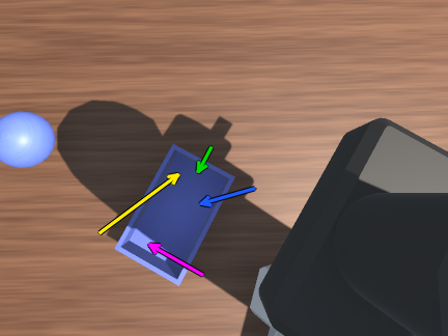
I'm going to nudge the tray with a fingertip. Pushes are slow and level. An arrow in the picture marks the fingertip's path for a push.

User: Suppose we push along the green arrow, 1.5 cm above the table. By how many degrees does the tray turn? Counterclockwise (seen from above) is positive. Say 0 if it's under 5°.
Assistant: 0
